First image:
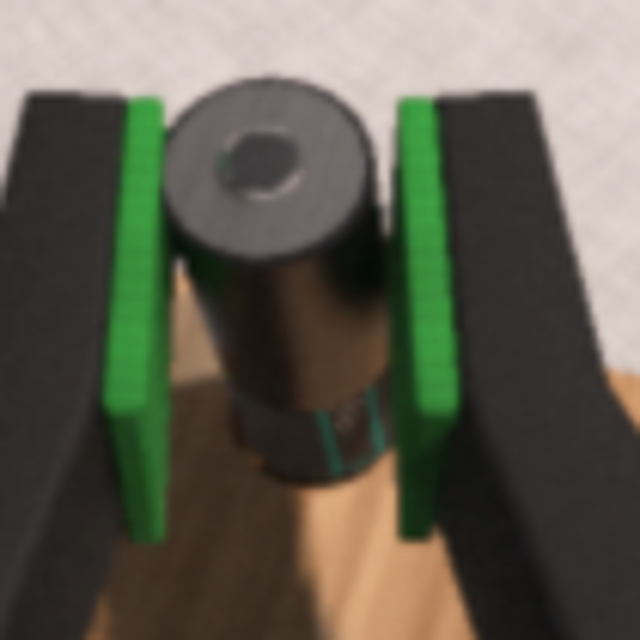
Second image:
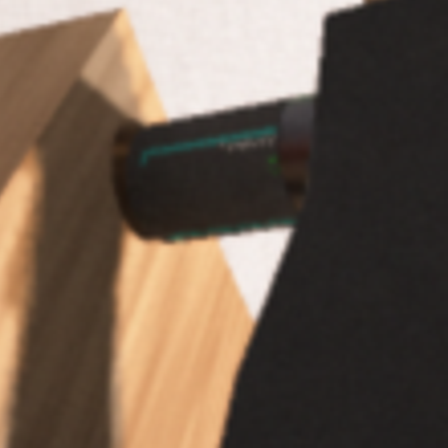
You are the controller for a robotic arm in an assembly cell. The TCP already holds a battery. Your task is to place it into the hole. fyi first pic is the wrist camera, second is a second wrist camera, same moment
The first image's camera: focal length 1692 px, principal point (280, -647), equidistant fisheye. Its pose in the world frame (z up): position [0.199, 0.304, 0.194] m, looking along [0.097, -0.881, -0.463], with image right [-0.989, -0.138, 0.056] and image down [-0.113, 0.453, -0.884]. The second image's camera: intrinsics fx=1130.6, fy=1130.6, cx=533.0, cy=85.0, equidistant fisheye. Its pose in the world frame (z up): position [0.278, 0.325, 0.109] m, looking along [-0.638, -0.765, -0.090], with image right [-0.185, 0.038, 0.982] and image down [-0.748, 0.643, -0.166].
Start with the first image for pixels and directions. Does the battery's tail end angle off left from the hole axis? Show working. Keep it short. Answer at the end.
Leading end at (324, 410)
50 mm back along its center line: (263, 166)
If it were straight, that would be at (380, 84)
The difference has a component of 100.5 px left
At about 15.52 px/mm, that's 100.5 / 15.52 = 6.5 mm
Its tail end leans asin(6.5 / 50) = 7° that way, so its leading end points right
Answer: Yes
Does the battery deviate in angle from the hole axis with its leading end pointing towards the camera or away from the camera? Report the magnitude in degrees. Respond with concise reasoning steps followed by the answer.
If it were straight, the battery would be seen about 27° from end-on
It's seen about 19° from end-on
Its tail end leans 27 - 19 = 8° towards the camera, so its leading end points away from the camera
Answer: Away, 8 degrees
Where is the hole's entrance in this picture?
(312, 417)
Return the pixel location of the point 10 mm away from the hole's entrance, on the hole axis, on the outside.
(321, 369)
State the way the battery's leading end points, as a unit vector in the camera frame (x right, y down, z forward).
[0.10, 0.81, 0.57]
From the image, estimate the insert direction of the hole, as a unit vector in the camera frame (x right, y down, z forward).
[-0.06, 0.88, 0.46]
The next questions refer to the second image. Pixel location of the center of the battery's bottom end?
(160, 183)
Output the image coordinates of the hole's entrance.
(140, 180)
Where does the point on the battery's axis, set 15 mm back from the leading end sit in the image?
(268, 166)
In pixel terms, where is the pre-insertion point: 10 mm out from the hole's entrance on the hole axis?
(217, 167)
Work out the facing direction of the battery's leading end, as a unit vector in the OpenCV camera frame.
[-0.94, 0.17, 0.29]
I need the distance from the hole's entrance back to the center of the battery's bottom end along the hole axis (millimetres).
2.3 mm
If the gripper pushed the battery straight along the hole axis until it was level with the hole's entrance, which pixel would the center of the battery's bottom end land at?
(143, 186)
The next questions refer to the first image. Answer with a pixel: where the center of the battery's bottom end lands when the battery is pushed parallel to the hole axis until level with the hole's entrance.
(322, 421)
